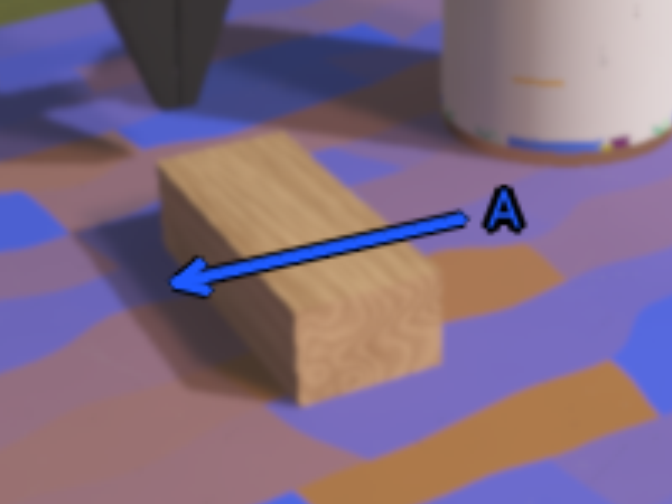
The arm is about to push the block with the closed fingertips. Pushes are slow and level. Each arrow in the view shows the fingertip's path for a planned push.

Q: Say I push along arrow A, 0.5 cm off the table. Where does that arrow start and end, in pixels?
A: From [461, 218] to [177, 282]

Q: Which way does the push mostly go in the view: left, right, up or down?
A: left

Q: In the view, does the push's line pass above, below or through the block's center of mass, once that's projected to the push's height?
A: Above it

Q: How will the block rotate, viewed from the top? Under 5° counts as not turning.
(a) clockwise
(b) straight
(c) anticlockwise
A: c
